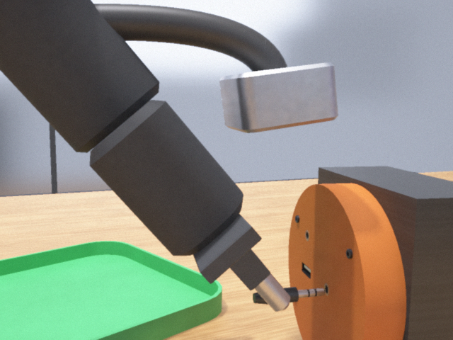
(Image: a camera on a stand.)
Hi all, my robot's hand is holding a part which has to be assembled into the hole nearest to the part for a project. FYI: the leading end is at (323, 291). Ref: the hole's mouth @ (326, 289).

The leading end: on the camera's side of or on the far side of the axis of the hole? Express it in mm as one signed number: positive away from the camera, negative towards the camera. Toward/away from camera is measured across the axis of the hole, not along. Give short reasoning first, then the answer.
Leading end at (323, 291), hole at (326, 289)
Gap along the axis ≈ 1.6 mm
Pushed straight in, it lands at (327, 291)
Its miss has a component of 0.3 px towards the camera
Scale that way ≈ 0.84 px/mm
Offset = 0.3 / 0.84 = 0.4 mm
Answer: -0.4
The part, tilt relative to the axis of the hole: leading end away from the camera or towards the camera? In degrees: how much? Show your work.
Leading end at (323, 291)
30 mm back along its center line: (262, 297)
If it were straight, that would be at (262, 296)
The difference has a component of 0.6 px towards the camera
At about 0.58 px/mm, that's 0.6 / 0.58 = 1.0 mm
Its rear end leans asin(1.0 / 30) = 2° that way, so its leading end points away from the camera
Answer: away, 2°
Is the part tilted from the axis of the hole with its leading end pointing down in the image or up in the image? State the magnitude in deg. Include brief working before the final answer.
Leading end at (323, 291)
30 mm back along its center line: (262, 297)
If it were straight, that would be at (262, 296)
The difference has a component of 1.2 px down in the image
At about 2.29 px/mm, that's 1.2 / 2.29 = 0.5 mm
Its rear end leans asin(0.5 / 30) = 1° that way, so its leading end points up in the image
Answer: up, 1°
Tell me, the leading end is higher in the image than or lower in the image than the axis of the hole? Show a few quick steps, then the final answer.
Leading end at (323, 291), hole at (326, 289)
Gap along the axis ≈ 1.6 mm
Pushed straight in, it lands at (327, 291)
Its miss has a component of 2.2 px down in the image
Scale that way ≈ 2.22 px/mm
Offset = 2.2 / 2.22 = 1.0 mm
Answer: lower
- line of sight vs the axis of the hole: 67°
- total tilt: 2°
